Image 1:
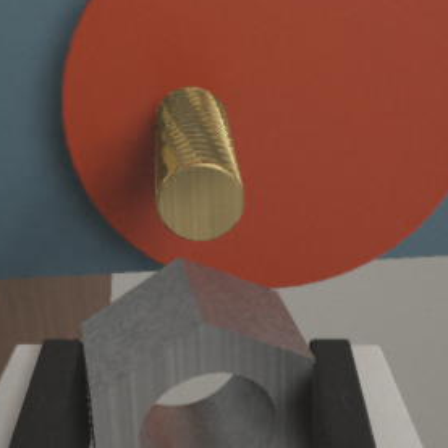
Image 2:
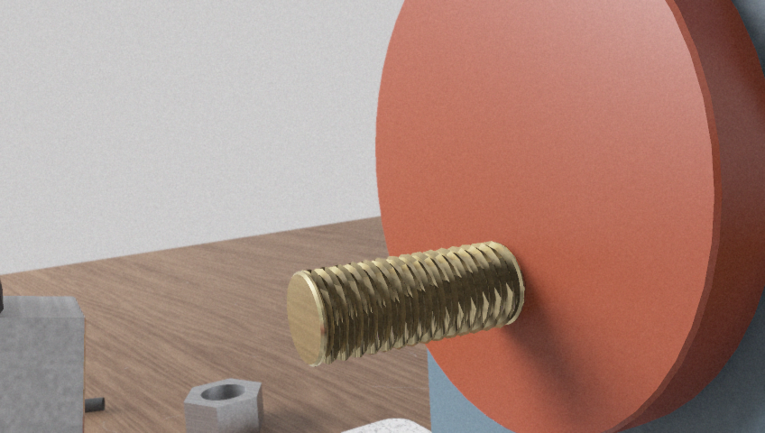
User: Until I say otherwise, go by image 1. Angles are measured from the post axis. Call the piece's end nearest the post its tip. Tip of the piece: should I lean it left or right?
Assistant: Right.
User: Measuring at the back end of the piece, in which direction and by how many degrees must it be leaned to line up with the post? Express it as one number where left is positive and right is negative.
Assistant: +10°
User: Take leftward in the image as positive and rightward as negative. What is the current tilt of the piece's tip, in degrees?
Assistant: 10°
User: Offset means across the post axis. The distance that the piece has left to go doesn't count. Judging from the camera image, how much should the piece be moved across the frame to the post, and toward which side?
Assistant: 5.8 mm toward the right
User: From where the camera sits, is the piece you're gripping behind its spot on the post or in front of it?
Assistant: Behind
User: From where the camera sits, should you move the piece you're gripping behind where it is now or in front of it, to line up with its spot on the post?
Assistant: In front
